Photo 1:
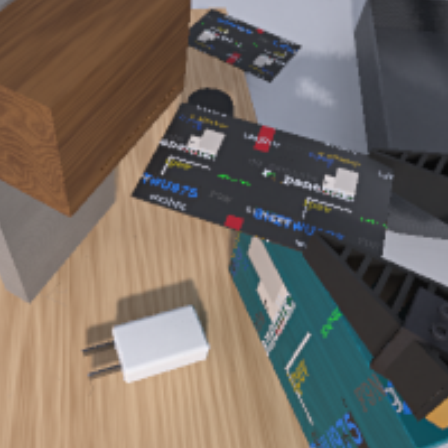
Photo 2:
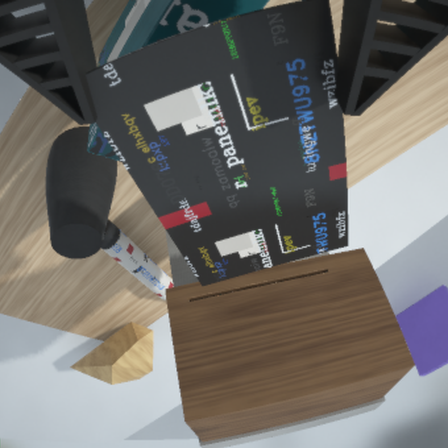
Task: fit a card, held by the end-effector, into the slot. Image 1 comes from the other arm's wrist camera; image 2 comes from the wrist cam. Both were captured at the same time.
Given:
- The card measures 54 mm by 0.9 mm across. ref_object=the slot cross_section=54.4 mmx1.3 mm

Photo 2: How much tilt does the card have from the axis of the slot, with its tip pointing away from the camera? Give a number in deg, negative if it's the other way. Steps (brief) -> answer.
If it were straight, the card would be seen about 36° from end-on
It's seen about 34° from end-on
Its back end leans 36 - 34 = 2° closer to the camera, so its tip points farther from the camera
Answer: 2

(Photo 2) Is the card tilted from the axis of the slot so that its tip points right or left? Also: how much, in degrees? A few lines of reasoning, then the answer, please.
Tip at (275, 265)
50 mm back along its center line: (241, 158)
If it were straight, that would be at (277, 150)
The difference has a component of 36.0 px left
At about 4.02 px/mm, that's 36.0 / 4.02 = 9.0 mm
Its back end leans asin(9.0 / 50) = 10° that way, so its tip points right
Answer: right, 10 deg

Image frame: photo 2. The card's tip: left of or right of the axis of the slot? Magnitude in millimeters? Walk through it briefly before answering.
Tip at (275, 265), slot at (259, 284)
Gap along the axis ≈ 11.6 mm
Pushed straight in, it lands at (274, 283)
Its miss has a component of 14.8 px right
Scale that way ≈ 2.65 px/mm
Offset = 14.8 / 2.65 = 5.6 mm
Answer: right, 5.6 mm

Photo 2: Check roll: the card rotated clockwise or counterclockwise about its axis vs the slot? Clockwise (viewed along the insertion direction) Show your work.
Across its tip, its midline runs from (206, 284) to (344, 246)
Matched to the slot, that would run from (206, 287) to (343, 243)
So it's rolled about 3° clockwise
Answer: clockwise

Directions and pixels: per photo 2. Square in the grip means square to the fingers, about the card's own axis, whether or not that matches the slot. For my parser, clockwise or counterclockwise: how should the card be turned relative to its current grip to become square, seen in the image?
clockwise

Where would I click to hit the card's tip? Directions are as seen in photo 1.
(157, 145)

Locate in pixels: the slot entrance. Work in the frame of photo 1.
(140, 126)

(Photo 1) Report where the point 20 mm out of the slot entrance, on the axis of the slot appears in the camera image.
(184, 147)

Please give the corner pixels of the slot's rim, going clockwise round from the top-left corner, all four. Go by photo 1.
(174, 87), (173, 90), (101, 170), (101, 168)

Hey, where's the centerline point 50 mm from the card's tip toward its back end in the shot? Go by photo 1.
(287, 184)

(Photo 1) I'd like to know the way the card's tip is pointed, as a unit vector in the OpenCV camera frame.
[-0.93, -0.31, 0.18]

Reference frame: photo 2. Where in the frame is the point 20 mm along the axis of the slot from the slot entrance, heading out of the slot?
(258, 252)

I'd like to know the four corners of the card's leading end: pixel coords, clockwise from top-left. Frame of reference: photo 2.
(205, 283), (343, 245), (344, 247), (206, 285)

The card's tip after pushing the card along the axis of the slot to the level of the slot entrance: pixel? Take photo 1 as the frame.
(132, 133)
